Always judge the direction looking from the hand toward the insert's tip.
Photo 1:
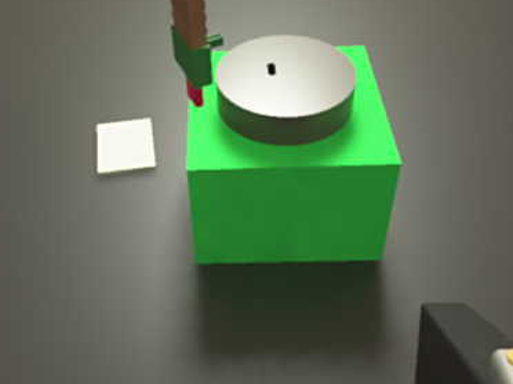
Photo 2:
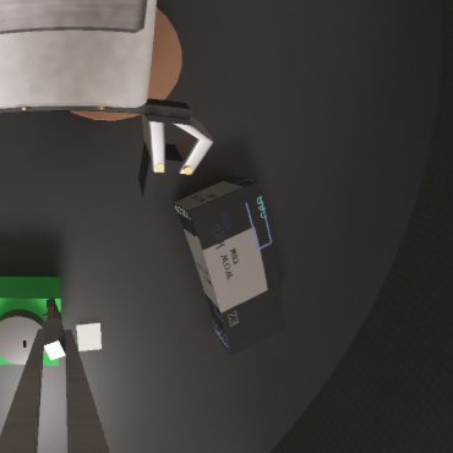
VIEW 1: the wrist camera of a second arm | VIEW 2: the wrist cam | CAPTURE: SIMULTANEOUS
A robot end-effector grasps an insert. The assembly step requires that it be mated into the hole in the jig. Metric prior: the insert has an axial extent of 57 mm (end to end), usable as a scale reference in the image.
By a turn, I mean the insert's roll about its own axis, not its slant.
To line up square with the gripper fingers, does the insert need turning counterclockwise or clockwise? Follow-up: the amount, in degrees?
Clockwise, 23°

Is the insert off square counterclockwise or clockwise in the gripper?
Counterclockwise
